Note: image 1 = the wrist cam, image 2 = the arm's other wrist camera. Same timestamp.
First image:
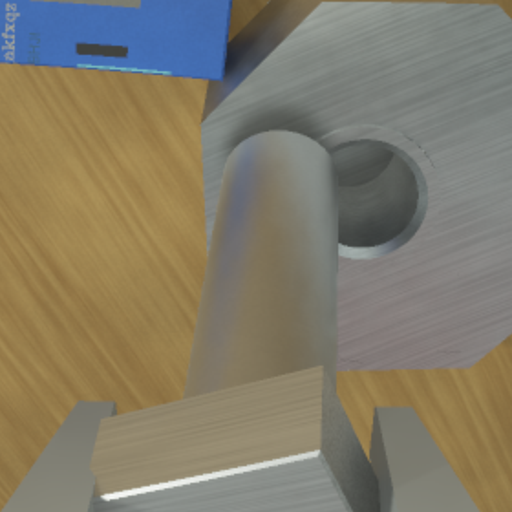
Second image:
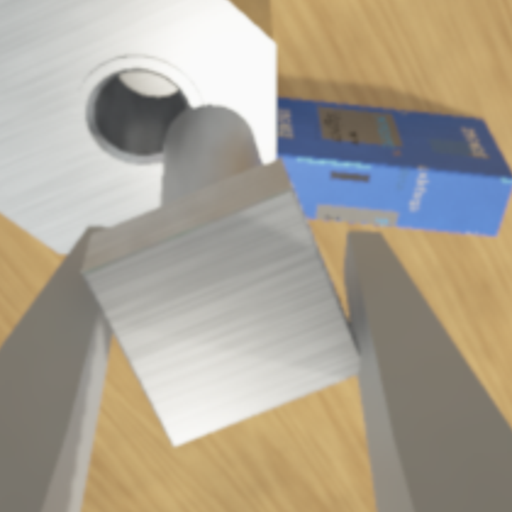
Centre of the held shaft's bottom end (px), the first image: (280, 180)
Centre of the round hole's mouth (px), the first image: (364, 200)
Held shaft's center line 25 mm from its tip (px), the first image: (274, 250)
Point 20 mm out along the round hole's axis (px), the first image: (373, 237)
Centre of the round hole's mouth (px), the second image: (139, 118)
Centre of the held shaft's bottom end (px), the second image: (210, 148)
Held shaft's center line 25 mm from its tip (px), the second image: (214, 179)
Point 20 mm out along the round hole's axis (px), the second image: (131, 155)
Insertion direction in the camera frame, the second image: [0.00, -0.52, 0.85]
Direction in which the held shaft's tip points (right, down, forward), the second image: [-0.07, -0.34, 0.94]
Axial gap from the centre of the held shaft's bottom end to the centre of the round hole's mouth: 4.9 mm
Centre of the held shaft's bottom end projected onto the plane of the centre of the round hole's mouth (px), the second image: (211, 140)
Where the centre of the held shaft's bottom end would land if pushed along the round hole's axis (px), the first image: (279, 172)

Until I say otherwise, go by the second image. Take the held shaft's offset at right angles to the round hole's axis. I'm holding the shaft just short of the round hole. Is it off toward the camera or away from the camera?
It's off away from the camera.

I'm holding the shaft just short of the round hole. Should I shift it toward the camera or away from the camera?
I should shift it toward the camera.

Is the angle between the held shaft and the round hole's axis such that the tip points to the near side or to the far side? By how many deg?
12 deg to the far side

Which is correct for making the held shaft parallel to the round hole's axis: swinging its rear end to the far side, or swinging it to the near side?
Far side

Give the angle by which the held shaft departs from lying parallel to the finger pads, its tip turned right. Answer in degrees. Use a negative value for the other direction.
-4
